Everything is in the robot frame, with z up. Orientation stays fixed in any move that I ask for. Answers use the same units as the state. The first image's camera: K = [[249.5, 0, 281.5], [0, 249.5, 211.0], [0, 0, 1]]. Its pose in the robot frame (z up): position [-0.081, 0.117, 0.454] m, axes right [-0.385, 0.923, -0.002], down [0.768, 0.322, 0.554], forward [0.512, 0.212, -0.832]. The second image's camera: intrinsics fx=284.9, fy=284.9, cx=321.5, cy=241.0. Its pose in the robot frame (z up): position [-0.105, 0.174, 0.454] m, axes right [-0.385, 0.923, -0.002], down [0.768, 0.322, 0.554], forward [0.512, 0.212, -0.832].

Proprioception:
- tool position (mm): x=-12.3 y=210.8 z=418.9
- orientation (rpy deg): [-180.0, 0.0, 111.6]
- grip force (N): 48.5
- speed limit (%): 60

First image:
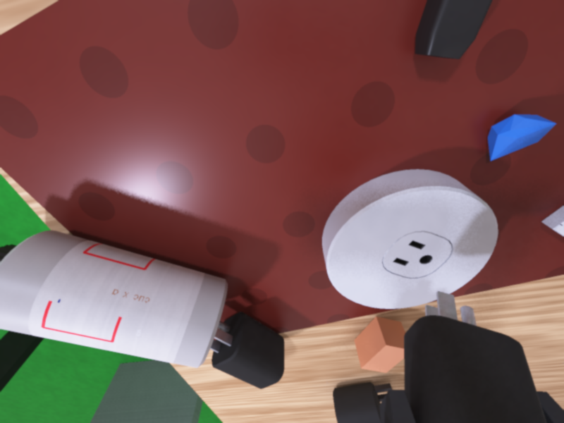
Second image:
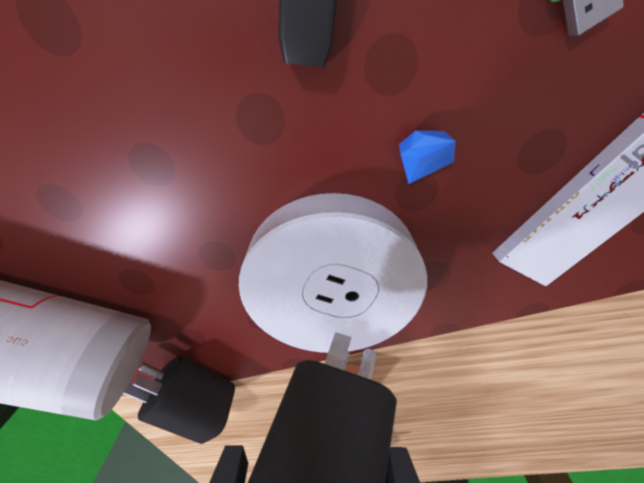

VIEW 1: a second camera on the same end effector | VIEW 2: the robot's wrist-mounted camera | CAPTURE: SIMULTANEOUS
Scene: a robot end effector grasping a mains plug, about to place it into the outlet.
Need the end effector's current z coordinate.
418.9 mm
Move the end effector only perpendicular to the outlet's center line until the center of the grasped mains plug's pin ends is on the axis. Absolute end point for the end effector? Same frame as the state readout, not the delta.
x=-13.8 y=205.2 z=418.9
